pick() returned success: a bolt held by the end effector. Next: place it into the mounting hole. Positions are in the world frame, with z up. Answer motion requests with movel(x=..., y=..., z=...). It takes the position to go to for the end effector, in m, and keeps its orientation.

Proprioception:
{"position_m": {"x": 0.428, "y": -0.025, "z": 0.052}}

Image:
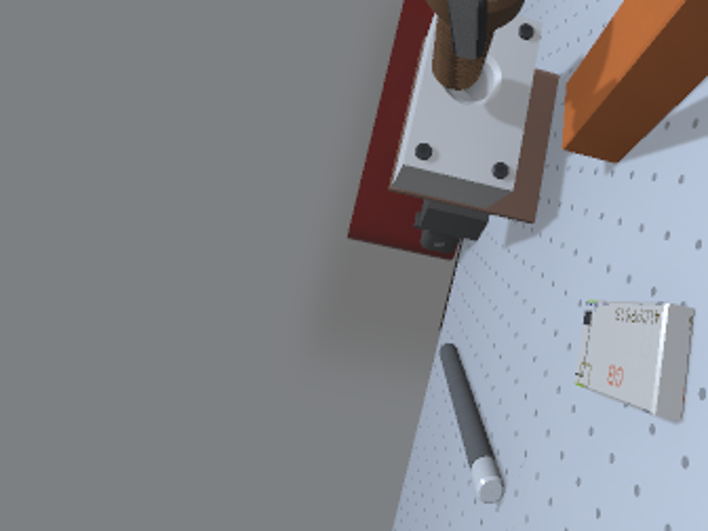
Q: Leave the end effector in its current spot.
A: movel(x=0.428, y=-0.025, z=0.052)
